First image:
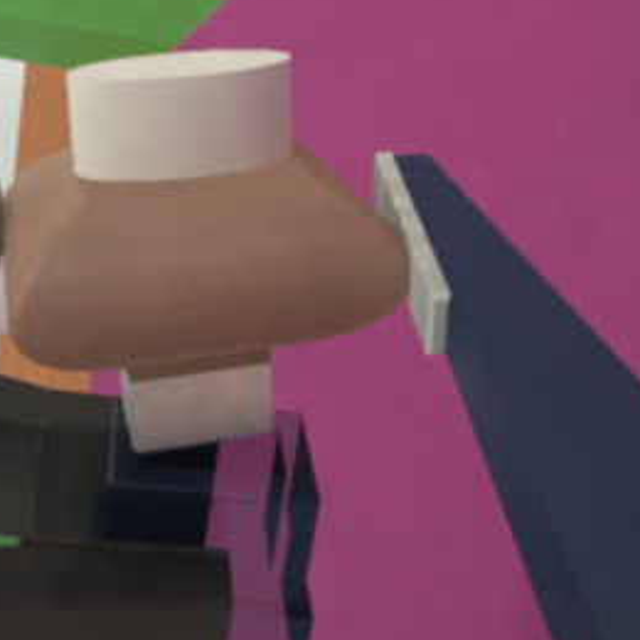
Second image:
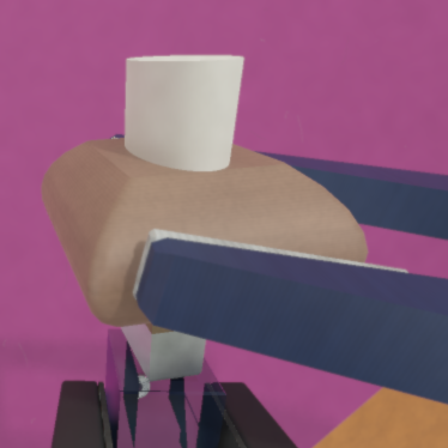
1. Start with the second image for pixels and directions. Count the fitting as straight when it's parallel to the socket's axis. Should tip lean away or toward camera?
toward
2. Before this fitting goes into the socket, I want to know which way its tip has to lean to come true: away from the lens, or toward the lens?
Toward the lens
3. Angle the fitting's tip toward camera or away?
toward
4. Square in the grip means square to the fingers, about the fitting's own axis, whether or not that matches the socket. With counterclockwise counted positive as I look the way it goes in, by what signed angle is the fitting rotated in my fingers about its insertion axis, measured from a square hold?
10°
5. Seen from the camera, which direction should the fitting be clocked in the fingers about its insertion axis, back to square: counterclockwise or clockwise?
clockwise
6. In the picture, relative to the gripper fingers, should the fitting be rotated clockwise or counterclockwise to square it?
It should be rotated clockwise.
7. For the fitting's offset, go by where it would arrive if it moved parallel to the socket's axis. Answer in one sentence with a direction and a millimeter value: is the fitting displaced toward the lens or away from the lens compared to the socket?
It is displaced 3 mm toward the lens.
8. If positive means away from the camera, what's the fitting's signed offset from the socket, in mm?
-3 mm
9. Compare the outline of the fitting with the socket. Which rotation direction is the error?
Counterclockwise
